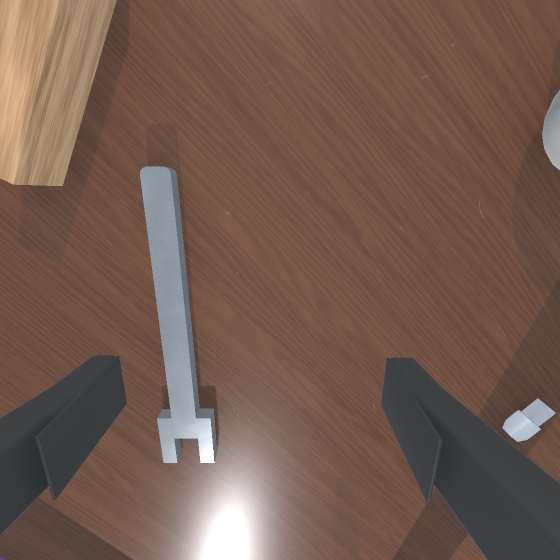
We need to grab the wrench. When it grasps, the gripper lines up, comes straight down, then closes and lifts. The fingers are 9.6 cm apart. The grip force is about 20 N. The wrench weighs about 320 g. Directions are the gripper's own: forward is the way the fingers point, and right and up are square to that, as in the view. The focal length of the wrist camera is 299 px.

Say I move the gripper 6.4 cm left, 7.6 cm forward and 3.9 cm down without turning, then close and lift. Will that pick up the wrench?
No.

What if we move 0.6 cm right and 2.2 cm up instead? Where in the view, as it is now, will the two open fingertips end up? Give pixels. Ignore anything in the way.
(130, 325) and (407, 327)

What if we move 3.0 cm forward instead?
(155, 341) and (362, 343)
